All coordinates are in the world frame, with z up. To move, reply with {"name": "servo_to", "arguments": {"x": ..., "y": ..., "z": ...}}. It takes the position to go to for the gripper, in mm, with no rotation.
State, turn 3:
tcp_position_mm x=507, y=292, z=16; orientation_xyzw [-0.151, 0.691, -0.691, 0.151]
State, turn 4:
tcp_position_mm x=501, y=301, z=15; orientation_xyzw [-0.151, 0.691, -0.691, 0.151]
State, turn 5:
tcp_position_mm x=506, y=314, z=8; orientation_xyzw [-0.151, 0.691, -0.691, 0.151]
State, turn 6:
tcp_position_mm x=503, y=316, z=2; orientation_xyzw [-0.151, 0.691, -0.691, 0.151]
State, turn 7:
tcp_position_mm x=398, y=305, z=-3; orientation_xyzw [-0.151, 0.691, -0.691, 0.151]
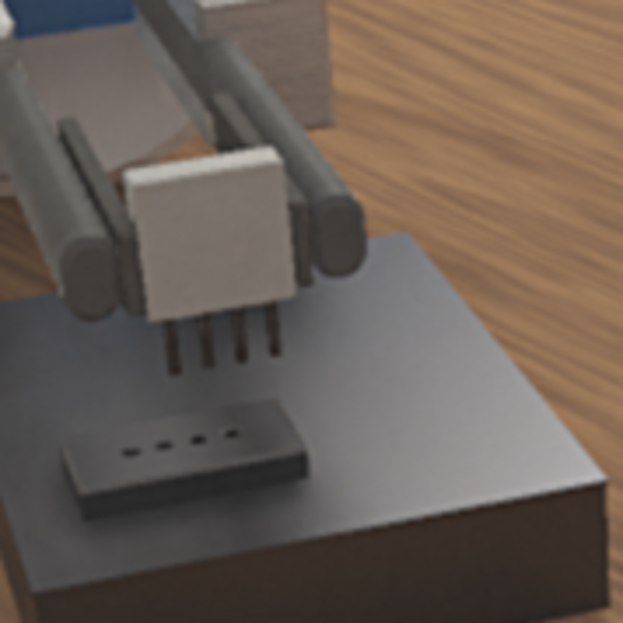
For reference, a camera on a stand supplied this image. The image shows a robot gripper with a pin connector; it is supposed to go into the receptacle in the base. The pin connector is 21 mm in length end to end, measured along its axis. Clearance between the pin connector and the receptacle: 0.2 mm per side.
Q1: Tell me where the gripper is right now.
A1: x=398, y=305, z=-3
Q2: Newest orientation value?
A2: [-0.151, 0.691, -0.691, 0.151]
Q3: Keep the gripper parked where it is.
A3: {"name": "servo_to", "arguments": {"x": 398, "y": 305, "z": -3}}
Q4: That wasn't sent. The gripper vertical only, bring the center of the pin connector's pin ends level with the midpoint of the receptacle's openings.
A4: {"name": "servo_to", "arguments": {"x": 398, "y": 305, "z": -11}}
